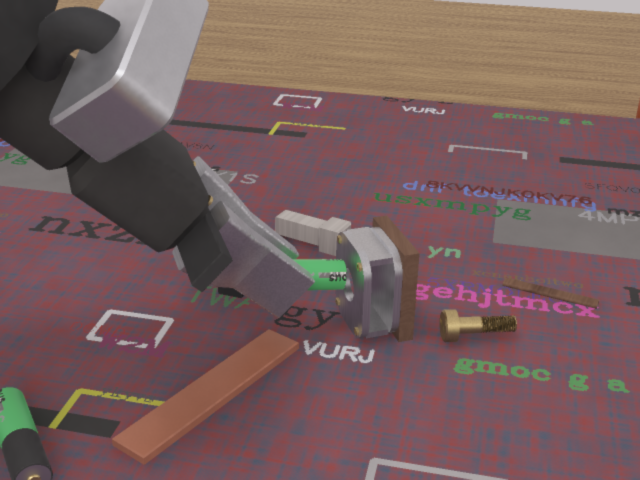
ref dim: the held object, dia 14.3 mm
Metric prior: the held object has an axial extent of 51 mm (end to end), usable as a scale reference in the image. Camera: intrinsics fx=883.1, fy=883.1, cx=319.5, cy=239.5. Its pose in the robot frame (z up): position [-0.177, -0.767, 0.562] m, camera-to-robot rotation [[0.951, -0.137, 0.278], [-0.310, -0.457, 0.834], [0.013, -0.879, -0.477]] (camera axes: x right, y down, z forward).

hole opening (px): (347,283)
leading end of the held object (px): (342,274)
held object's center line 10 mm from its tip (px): (321,274)
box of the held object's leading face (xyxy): [337, 259, 347, 289]
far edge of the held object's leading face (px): (337,275)
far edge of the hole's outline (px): (343,284)
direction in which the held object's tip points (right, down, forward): [0.96, -0.01, 0.29]
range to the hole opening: 41.6 cm
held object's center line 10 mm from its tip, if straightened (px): (322,277)
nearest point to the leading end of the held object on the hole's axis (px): (342,284)
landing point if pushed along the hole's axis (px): (347,273)
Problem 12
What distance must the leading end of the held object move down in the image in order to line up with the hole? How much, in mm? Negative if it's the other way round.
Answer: 4.7
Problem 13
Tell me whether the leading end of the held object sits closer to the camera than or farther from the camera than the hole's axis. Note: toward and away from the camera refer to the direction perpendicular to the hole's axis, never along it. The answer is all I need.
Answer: closer
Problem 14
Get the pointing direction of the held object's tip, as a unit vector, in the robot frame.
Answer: [0.99, -0.05, -0.12]
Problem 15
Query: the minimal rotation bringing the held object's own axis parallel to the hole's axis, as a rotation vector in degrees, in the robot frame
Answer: [0, -7, 3]
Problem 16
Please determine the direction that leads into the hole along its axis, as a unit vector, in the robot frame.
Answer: [1.00, 0.00, 0.00]
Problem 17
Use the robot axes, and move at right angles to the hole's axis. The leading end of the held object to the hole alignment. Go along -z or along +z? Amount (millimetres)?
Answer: -z, 5.4 mm
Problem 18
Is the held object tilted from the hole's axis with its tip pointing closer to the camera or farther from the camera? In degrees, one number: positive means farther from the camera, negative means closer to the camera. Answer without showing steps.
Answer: 1.2
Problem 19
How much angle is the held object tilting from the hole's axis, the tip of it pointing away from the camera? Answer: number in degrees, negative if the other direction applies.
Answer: 1.2
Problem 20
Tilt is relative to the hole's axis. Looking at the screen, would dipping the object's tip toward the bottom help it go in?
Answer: No
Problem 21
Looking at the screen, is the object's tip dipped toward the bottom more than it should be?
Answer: Yes
